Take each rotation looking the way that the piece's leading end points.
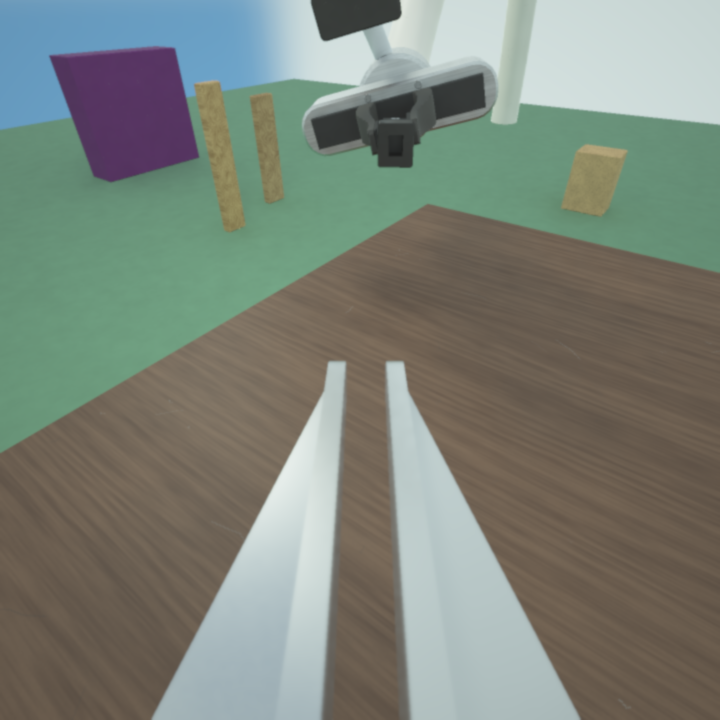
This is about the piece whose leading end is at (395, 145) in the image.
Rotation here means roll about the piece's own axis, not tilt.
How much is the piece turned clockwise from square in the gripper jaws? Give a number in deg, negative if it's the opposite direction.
-13
